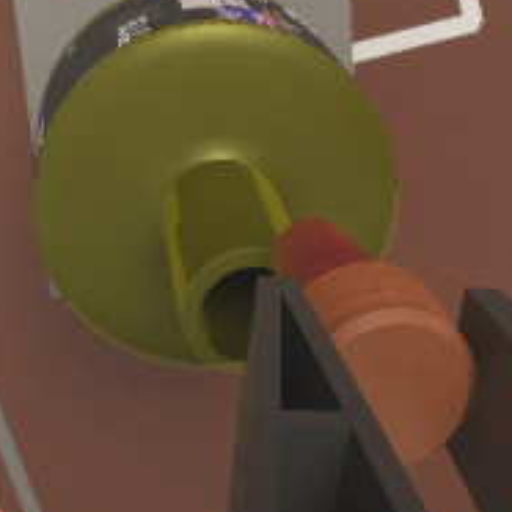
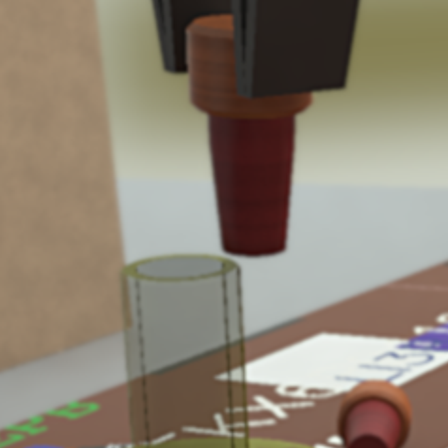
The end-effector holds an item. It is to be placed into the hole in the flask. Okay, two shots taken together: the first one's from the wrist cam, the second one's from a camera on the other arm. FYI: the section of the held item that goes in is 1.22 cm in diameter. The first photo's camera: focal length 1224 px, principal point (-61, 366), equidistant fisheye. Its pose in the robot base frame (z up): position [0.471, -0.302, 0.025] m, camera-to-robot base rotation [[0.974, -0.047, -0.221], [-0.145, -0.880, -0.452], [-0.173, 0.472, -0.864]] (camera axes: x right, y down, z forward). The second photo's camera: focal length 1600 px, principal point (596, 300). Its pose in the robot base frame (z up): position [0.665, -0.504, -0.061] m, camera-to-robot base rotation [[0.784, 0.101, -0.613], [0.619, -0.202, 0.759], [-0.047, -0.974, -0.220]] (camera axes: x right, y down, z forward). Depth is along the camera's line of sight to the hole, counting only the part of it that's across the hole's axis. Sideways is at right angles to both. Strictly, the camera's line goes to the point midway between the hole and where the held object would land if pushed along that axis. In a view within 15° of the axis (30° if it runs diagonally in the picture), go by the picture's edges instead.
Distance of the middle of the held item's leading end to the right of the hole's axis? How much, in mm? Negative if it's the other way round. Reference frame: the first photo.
8.9

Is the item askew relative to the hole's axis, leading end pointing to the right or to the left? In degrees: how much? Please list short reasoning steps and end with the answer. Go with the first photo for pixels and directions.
Leading end at (311, 256)
30 mm back along its center line: (383, 385)
If it were straight, that would be at (367, 384)
The difference has a component of 14.9 px to the right
At about 10.79 px/mm, that's 14.9 / 10.79 = 1.4 mm
Its tail end leans asin(1.4 / 30) = 3° that way, so its leading end points to the left
Final answer: Left, 3°

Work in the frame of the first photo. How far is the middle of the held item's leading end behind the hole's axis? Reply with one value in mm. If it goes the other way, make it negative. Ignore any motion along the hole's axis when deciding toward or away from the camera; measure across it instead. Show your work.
The first photo: leading end at (311, 256), hole at (251, 315)
The second photo: leading end at (254, 248), hole at (180, 267)
Let g be the gap along the axis, d the offset away from the first photo's camera, and s the offset to the right in the first photo
s ≈ 8.9 mm
In the first photo it looks -4.4 mm out along the axis: 0.45 g + 0.89 d - 0.06 s = -4.4
In the second photo it looks 2.1 mm out along the axis: 0.97 g - 0.19 d - 0.14 s = 2.1
Solving: g = 2.4 mm, d = -5.5 mm
Final answer: -5.5

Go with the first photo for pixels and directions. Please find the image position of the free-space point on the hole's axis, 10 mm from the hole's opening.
(263, 354)

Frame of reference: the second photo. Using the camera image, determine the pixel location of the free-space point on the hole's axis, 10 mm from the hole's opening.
(176, 199)

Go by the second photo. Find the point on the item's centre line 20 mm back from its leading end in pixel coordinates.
(251, 112)

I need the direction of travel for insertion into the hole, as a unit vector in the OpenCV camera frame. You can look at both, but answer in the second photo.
[-0.01, 0.96, 0.27]

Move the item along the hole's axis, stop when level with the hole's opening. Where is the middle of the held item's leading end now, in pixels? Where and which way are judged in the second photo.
(254, 264)

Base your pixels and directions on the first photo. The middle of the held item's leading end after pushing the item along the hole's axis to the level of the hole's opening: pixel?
(307, 248)

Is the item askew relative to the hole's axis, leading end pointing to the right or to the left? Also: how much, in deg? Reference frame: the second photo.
Left, 1°
